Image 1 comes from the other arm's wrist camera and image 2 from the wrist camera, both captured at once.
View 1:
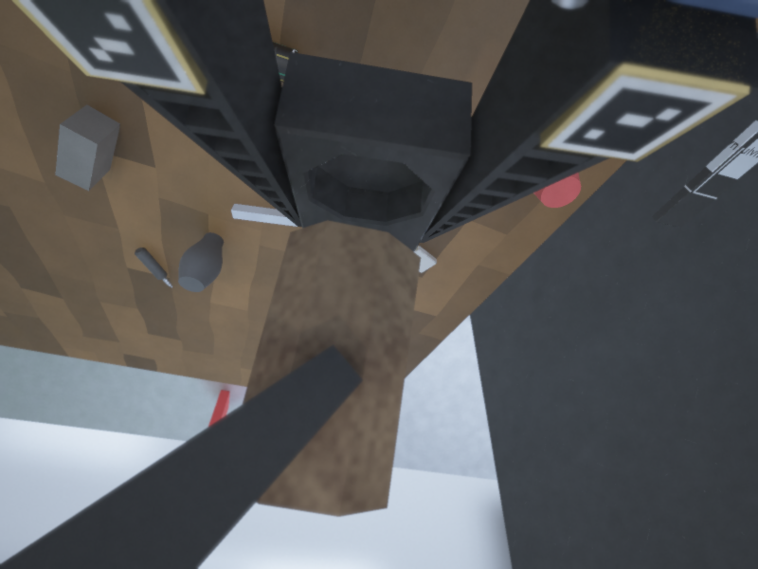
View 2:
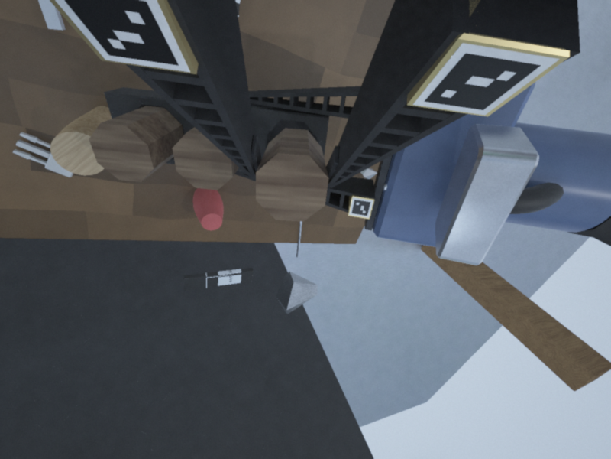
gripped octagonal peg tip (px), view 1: (355, 255)
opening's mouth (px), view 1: (368, 196)
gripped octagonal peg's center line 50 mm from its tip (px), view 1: (314, 454)
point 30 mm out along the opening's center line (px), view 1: (357, 291)
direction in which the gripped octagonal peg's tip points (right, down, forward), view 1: [0.16, -0.93, 0.33]
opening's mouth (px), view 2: (291, 147)
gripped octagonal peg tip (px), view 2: (294, 156)
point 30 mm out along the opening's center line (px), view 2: (286, 163)
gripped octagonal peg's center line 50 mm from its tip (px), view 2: (292, 184)
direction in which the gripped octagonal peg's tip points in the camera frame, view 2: [-0.01, -0.51, 0.86]
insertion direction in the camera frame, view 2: [0.06, -0.57, 0.82]
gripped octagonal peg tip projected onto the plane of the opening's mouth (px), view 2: (297, 145)
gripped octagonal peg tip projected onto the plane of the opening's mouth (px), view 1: (363, 188)

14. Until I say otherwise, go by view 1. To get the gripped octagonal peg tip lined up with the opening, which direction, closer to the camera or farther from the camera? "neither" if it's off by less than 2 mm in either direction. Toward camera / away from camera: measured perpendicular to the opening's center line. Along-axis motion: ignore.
farther

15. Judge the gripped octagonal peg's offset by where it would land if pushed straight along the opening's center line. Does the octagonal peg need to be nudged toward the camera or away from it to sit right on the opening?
Away from it

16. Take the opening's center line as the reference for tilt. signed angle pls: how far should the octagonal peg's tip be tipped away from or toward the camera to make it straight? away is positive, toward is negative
-3°

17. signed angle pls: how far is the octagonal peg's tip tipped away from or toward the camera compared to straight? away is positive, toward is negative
+3°

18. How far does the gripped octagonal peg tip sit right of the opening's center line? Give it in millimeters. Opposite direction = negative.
-1.7

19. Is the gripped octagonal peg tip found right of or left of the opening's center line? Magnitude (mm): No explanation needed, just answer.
left, 1.7 mm

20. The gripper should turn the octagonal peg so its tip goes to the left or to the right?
So the tip goes to the left.

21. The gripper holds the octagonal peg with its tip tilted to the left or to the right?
The tip is tilted to the right.
